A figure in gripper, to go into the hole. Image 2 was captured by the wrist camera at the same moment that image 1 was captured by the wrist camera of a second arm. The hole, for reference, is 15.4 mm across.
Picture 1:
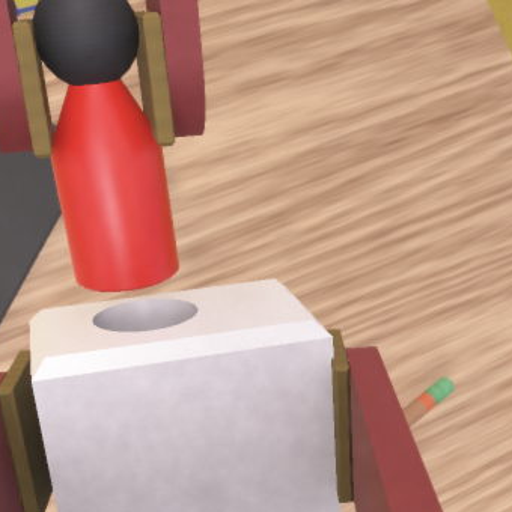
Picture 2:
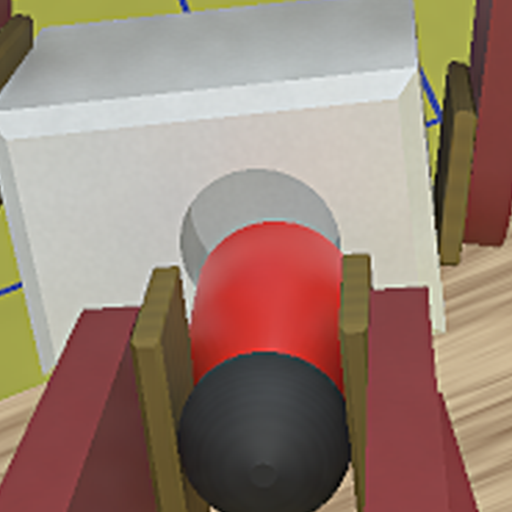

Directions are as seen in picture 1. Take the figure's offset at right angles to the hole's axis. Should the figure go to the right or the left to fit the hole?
It should go to the right.
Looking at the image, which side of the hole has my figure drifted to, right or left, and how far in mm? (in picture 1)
Left, 1.7 mm
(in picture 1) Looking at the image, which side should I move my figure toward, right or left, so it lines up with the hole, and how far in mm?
Right, 1.7 mm
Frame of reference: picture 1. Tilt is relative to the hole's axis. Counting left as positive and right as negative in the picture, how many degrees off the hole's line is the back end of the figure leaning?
2°
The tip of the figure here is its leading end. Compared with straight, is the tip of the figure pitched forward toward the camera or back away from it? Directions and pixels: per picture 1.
The tip is pitched back away from the camera.
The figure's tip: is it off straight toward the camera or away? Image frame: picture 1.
Away, by 3°.
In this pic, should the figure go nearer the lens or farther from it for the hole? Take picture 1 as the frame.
Nearer
